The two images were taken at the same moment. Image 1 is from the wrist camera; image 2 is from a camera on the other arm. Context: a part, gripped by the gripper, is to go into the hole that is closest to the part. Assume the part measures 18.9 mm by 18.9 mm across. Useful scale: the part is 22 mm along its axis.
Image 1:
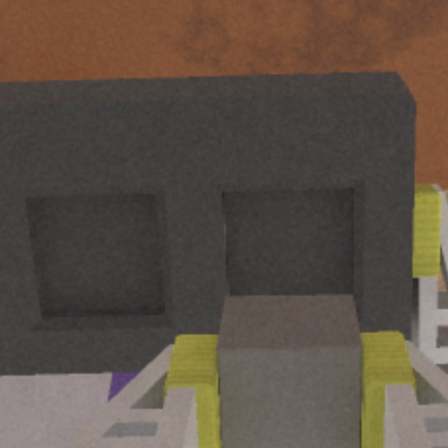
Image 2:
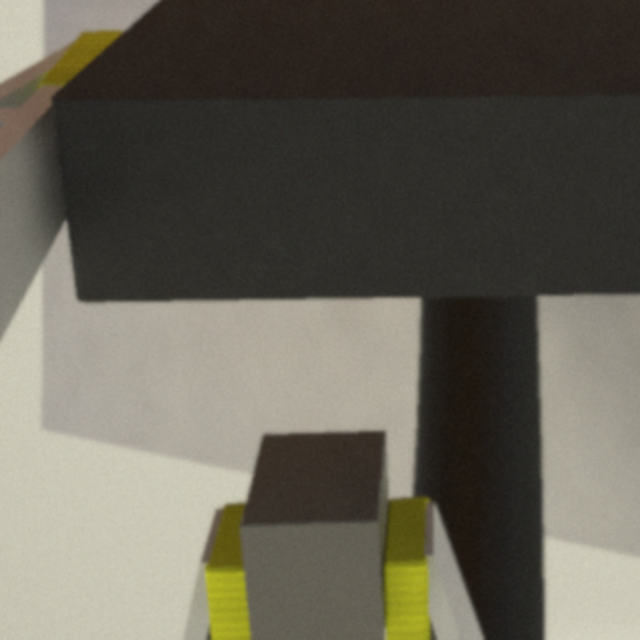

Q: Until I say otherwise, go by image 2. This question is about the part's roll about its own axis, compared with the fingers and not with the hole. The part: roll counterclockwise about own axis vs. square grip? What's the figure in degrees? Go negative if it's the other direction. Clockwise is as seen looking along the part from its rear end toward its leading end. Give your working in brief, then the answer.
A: Across its leading end, its midline runs from [251, 476] to [382, 472]
Square in the fingers, that would run from [251, 476] to [382, 472]
So it's rolled about 0°
Answer: 0
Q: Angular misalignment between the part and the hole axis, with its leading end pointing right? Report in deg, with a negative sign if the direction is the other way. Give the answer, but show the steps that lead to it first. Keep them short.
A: Leading end at [317, 474]
20 mm back along its center line: [324, 581]
If it were straight, that would be at [323, 586]
The difference has a component of 1.1 px right
At about 6.76 px/mm, that's 1.1 / 6.76 = 0.2 mm
Its rear end leans asin(0.2 / 20) = 1° that way, so its leading end points left
Answer: -1
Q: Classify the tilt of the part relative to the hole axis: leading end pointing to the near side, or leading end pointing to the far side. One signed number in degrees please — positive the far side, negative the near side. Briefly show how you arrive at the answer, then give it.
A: Leading end at [317, 474]
20 mm back along its center line: [324, 581]
If it were straight, that would be at [323, 586]
The difference has a component of 4.5 px to the far side
At about 4.99 px/mm, that's 4.5 / 4.99 = 0.9 mm
Its rear end leans asin(0.9 / 20) = 3° that way, so its leading end points to the near side
Answer: -3
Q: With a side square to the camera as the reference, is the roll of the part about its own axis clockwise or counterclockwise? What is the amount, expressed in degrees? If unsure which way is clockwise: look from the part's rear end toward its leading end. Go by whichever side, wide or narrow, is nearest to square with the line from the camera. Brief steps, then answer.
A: Across its leading end, its midline runs from [251, 476] to [382, 472]
Square to the camera, that would run from [250, 484] to [382, 465]
So it's rolled about 9° counterclockwise
Answer: Counterclockwise, 9°
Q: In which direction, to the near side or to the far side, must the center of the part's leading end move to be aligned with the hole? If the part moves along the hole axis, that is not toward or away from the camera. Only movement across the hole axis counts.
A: Far side
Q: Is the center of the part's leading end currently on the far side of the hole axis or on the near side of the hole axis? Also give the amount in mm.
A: Near side, 1.9 mm
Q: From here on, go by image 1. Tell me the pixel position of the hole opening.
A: [289, 255]
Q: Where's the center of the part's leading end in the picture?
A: [289, 353]
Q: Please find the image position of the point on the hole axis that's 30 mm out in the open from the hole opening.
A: [290, 315]
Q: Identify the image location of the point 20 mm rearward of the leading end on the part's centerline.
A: [290, 408]
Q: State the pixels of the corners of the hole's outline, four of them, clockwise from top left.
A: [221, 194], [353, 190], [353, 312], [228, 316]
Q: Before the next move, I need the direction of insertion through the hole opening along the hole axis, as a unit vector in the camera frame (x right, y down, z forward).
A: [-0.02, -0.42, 0.91]
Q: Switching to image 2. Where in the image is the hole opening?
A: [302, 212]
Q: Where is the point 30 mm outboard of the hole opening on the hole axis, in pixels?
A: [313, 402]
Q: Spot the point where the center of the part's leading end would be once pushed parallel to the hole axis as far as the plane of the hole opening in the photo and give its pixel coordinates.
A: [302, 218]
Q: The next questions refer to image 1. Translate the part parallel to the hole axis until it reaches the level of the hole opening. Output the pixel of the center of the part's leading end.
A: [288, 264]
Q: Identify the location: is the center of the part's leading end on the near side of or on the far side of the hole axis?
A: Far side
